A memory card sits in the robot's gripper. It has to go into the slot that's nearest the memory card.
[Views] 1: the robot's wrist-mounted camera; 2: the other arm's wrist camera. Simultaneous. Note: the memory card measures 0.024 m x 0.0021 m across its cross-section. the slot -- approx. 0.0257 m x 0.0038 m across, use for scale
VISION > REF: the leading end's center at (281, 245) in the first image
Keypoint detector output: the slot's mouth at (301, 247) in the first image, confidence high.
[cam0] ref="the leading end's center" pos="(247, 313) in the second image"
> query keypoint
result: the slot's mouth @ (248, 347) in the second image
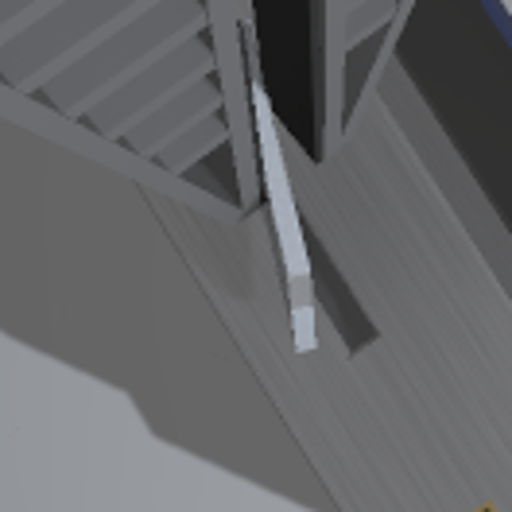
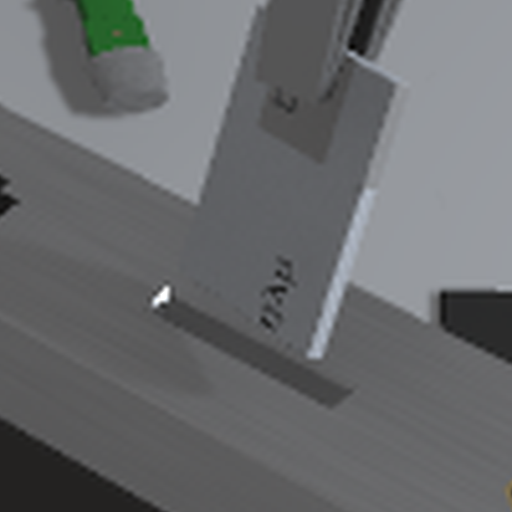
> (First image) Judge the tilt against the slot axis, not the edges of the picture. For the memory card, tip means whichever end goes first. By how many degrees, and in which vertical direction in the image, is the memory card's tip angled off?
15.9° down

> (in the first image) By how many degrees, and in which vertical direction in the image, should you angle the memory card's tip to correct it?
15.9° up

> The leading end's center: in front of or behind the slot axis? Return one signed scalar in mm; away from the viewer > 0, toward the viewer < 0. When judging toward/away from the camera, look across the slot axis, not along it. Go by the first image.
0.2

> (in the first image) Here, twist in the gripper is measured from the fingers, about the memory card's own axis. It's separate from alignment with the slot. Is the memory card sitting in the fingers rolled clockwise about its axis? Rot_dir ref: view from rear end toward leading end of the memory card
yes

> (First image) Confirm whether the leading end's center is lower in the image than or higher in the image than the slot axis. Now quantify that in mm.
0.3 mm higher

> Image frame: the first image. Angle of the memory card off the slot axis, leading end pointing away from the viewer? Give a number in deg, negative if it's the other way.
23.3

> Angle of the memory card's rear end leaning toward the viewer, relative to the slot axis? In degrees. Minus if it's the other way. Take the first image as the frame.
23.3

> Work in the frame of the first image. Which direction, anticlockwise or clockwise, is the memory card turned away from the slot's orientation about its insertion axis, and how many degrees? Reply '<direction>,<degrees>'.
clockwise,17.9

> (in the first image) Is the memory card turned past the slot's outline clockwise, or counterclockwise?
clockwise
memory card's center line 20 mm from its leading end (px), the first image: (273, 188)
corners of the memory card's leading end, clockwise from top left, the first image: (246, 145), (265, 141), (315, 348), (296, 353)
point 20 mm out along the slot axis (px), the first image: (219, 250)
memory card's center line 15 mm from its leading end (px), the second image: (286, 190)
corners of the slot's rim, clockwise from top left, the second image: (149, 308), (169, 291), (350, 386), (330, 405)
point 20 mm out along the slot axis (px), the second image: (254, 212)
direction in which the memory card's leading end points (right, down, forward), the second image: [-0.28, 0.88, 0.38]
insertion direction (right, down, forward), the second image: [-0.02, 0.68, 0.73]
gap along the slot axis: 5.0 mm
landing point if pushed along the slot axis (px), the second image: (246, 346)
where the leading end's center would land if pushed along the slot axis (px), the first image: (299, 245)

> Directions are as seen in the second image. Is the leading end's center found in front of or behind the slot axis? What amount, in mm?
0.2 mm behind
